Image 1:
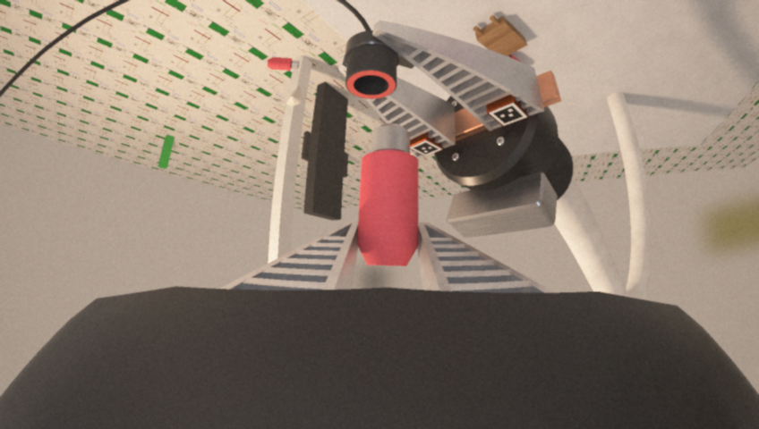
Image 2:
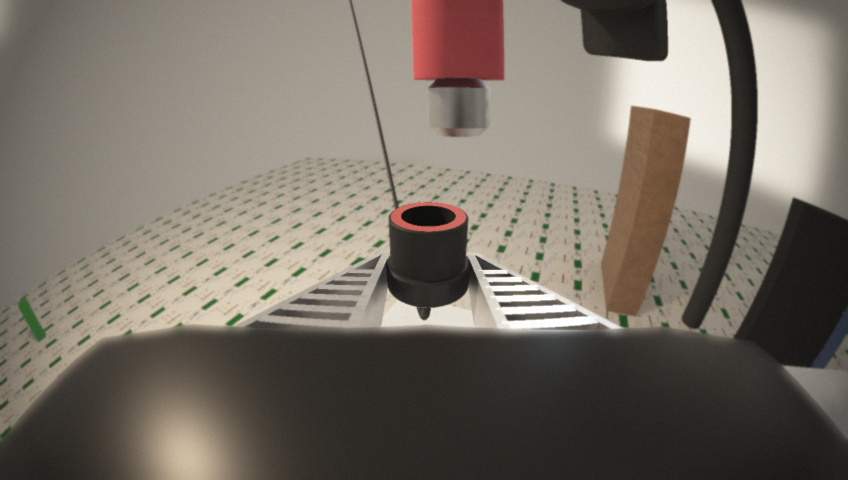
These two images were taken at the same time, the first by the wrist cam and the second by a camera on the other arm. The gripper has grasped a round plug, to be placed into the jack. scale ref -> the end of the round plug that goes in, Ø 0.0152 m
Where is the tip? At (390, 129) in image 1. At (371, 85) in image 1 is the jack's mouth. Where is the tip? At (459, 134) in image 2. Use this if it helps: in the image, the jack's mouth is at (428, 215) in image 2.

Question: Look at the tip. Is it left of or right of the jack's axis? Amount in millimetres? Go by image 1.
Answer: right, 8.7 mm

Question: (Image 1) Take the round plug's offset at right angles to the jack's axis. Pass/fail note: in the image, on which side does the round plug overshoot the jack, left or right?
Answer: Right

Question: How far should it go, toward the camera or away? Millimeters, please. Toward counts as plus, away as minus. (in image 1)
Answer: -3.1 mm

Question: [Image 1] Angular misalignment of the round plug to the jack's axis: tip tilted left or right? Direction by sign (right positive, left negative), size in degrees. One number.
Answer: 1

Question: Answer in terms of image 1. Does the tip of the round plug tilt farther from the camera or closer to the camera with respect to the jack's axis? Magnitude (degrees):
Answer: closer, 1°
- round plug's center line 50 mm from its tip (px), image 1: (387, 255)
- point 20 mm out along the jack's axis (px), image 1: (369, 123)
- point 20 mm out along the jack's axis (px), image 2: (428, 147)
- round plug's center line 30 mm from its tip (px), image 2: (457, 16)
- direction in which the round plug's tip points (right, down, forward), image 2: [0.02, 0.90, 0.44]
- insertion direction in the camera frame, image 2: [0.00, 0.89, 0.45]
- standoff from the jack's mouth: 24.4 mm
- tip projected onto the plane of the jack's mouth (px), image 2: (456, 222)
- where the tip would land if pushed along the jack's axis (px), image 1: (390, 81)
